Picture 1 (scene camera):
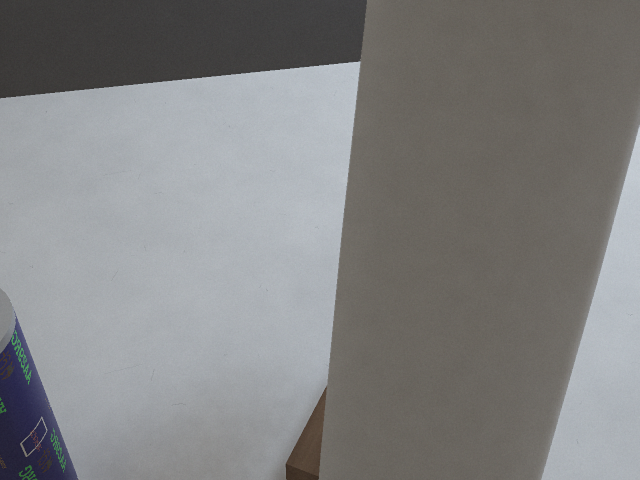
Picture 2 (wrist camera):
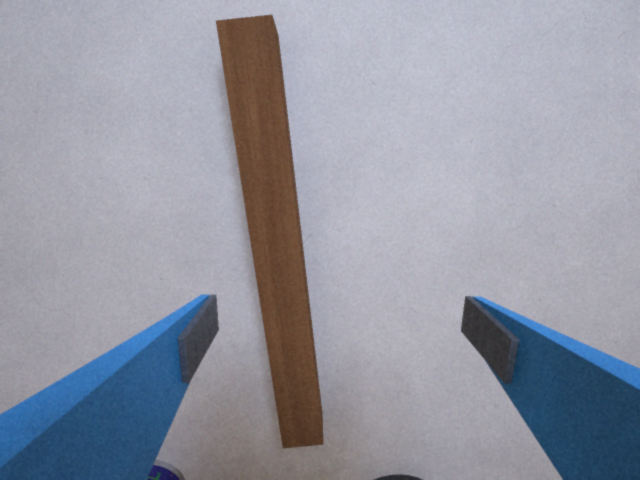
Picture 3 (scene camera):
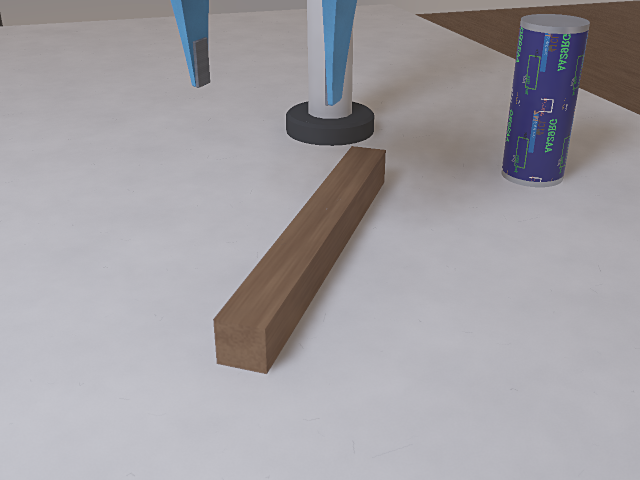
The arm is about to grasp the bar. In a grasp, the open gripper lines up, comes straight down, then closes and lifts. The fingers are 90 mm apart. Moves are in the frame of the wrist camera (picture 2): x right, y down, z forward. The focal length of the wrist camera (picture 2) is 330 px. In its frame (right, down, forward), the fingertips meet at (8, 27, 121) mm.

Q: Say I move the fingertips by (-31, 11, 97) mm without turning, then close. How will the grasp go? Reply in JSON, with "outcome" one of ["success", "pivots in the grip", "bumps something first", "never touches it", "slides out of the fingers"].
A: {"outcome": "success"}

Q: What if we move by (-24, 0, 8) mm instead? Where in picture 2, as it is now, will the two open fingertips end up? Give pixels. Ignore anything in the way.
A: (162, 307) and (392, 308)

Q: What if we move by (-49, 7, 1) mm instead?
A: (85, 331) and (329, 332)
